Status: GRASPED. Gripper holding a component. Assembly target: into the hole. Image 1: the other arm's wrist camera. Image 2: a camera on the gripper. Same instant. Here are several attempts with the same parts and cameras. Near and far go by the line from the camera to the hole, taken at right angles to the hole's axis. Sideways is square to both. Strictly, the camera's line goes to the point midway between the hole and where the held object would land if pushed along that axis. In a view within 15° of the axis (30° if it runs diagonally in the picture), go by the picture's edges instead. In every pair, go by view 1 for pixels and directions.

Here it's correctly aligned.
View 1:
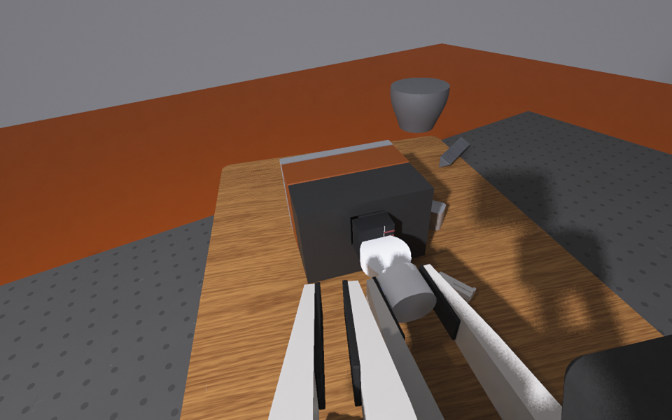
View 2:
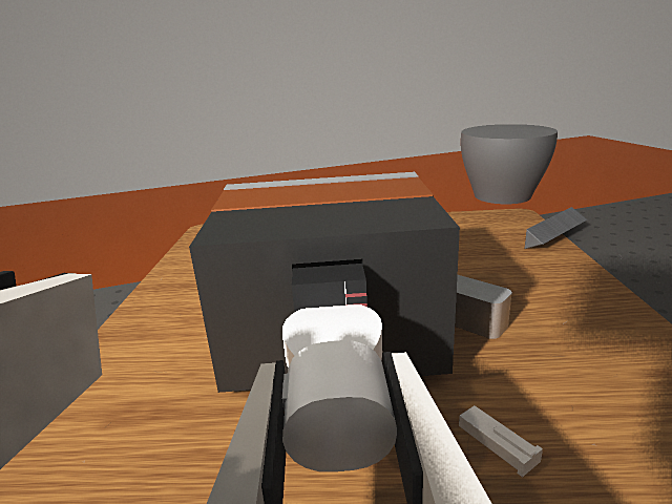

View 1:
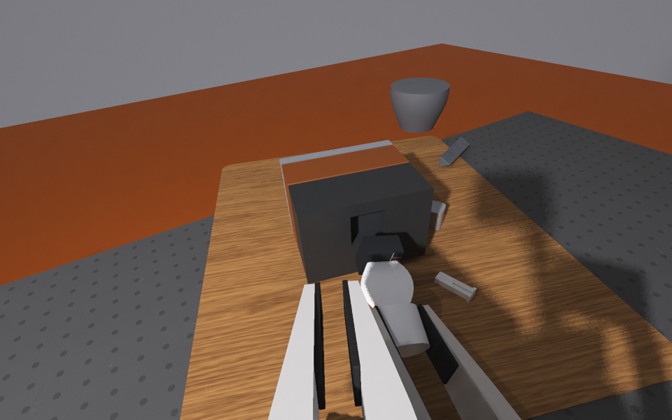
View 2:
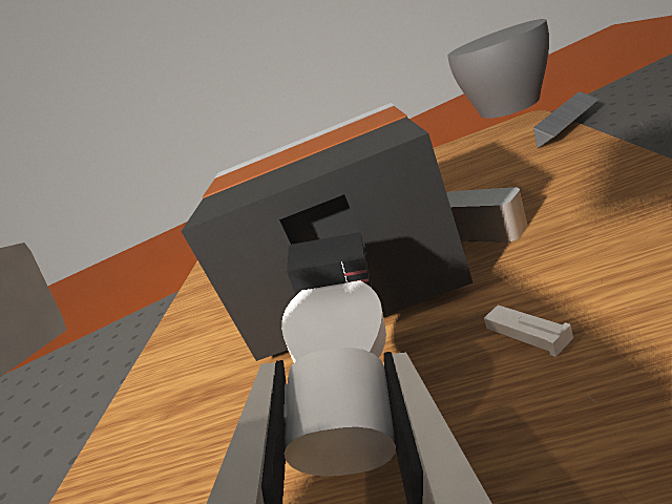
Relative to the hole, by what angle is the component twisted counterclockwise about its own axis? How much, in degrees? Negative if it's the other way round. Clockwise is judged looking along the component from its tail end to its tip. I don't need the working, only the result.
-9

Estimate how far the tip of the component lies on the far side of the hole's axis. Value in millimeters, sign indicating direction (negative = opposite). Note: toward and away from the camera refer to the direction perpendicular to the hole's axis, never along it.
+4.9

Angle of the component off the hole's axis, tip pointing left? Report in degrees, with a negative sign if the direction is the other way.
-11

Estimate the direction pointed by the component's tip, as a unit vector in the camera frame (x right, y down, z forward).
[-0.16, -0.75, 0.64]

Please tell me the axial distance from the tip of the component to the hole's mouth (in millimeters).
14.5 mm

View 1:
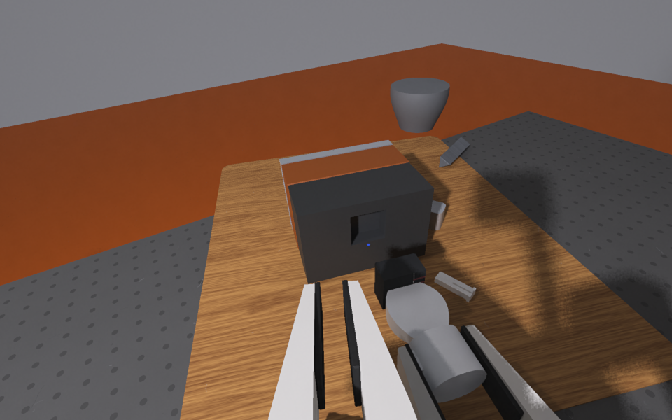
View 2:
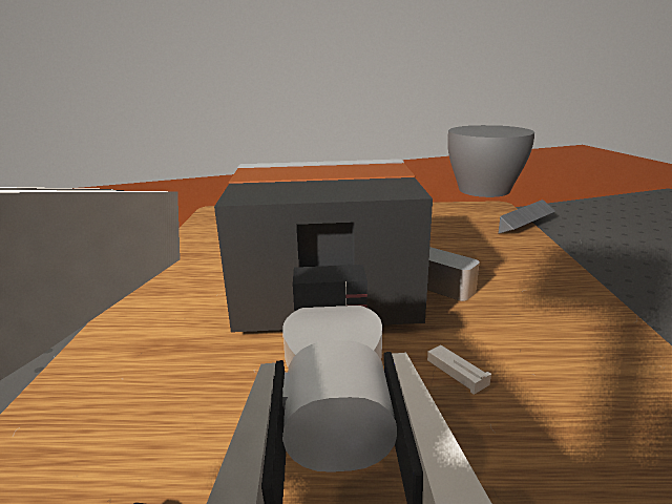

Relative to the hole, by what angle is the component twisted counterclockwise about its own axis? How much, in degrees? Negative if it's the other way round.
0

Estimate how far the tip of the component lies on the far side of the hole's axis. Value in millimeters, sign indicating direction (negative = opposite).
-0.3

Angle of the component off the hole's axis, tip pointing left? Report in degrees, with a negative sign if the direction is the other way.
0

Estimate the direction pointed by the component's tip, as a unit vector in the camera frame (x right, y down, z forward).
[-0.26, -0.55, 0.79]

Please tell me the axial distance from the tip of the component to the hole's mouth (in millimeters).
46.0 mm

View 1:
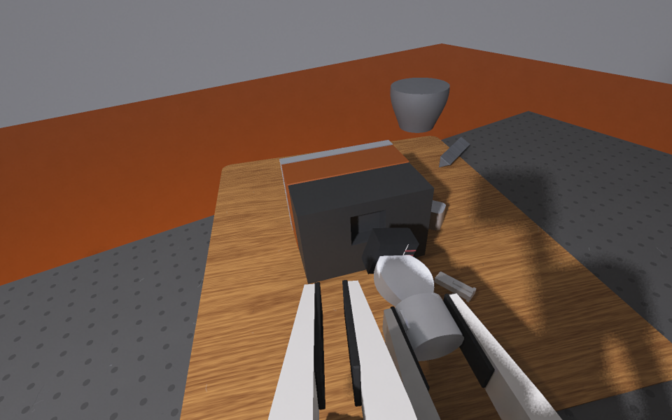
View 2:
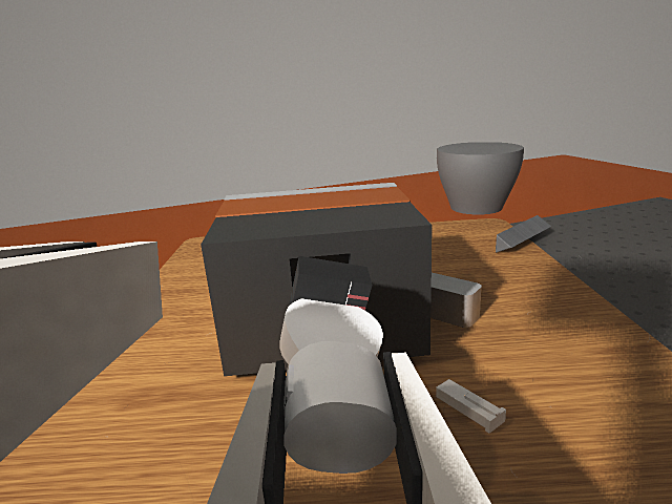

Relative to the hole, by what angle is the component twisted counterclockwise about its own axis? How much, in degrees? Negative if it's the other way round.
-15

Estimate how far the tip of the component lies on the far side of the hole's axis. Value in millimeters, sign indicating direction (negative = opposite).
-9.5

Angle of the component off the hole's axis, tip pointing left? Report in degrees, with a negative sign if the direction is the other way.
-3

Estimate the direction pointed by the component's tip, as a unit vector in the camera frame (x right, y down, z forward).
[-0.25, -0.63, 0.74]

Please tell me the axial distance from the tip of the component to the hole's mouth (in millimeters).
28.7 mm
